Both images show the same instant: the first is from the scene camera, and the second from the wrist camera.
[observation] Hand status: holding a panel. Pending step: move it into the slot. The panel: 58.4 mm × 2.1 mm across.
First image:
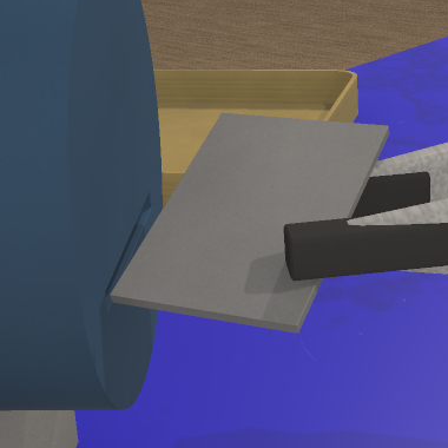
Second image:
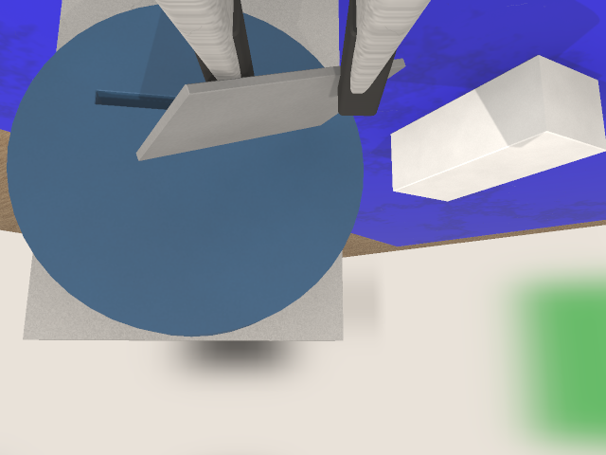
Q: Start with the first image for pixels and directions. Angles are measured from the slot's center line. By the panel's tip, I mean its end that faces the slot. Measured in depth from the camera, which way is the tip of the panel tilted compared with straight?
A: Away from the camera
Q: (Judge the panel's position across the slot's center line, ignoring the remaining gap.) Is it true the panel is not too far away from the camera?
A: Yes
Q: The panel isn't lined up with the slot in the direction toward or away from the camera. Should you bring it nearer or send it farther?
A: Farther
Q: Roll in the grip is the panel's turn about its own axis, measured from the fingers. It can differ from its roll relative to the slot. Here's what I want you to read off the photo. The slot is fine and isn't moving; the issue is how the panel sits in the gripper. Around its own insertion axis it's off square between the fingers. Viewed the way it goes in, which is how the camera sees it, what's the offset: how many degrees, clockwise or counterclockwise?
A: 22 degrees counterclockwise
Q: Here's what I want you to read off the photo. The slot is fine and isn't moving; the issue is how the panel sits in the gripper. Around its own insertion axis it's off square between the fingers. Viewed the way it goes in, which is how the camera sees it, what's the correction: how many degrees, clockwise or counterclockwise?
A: 22 degrees clockwise
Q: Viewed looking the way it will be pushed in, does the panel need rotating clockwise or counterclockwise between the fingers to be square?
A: clockwise
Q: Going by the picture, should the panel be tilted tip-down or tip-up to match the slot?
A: tip-down
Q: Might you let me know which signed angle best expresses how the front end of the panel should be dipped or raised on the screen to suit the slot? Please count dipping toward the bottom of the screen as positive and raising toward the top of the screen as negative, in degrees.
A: +8°
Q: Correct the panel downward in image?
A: Yes
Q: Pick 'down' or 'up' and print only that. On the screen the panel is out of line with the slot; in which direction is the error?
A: up
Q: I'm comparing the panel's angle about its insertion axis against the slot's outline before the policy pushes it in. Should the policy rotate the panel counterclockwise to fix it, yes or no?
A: No.
